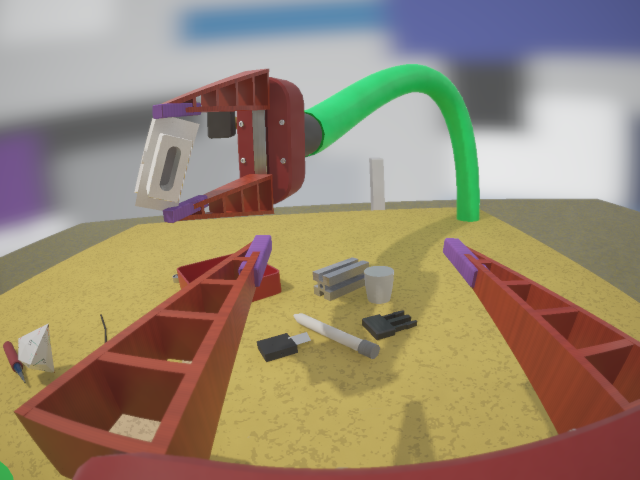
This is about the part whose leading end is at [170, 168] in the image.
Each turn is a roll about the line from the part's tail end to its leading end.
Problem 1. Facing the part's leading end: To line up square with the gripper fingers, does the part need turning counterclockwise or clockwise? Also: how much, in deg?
20° counterclockwise
